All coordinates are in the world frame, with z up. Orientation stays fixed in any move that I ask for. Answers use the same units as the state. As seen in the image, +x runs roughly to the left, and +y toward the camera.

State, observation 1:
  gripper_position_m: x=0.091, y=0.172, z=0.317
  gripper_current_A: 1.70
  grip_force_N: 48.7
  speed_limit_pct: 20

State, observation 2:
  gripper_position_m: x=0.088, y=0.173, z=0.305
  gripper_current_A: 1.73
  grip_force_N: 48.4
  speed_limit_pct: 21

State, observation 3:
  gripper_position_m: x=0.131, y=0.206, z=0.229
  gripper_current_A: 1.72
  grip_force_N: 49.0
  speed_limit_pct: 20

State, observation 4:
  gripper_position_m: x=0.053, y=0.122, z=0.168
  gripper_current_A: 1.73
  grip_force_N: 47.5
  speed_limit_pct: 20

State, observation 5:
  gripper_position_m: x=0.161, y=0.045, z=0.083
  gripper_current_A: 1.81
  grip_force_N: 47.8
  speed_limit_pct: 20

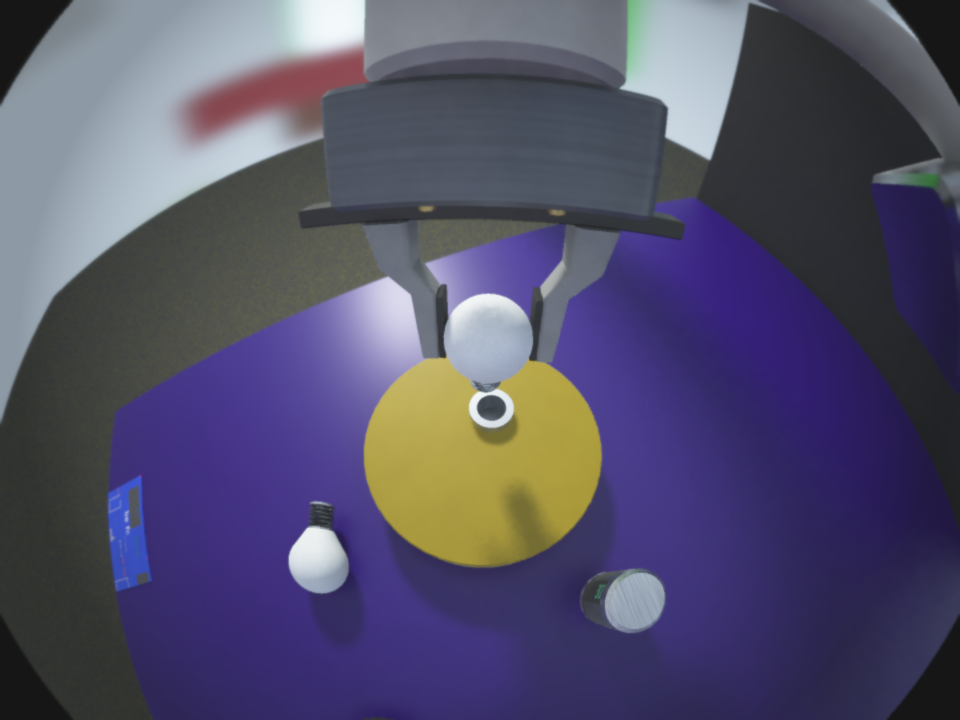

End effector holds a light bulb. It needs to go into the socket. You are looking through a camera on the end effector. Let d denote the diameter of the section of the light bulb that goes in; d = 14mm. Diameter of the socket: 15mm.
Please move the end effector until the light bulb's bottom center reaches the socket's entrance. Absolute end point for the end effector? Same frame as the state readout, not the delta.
x=0.158, y=0.043, z=0.054
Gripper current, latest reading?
1.81 A
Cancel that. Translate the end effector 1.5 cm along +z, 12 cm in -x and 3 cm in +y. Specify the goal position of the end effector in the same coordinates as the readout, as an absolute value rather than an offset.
x=0.041, y=0.075, z=0.098
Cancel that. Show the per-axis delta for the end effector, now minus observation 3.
x=0.030, y=-0.161, z=-0.146
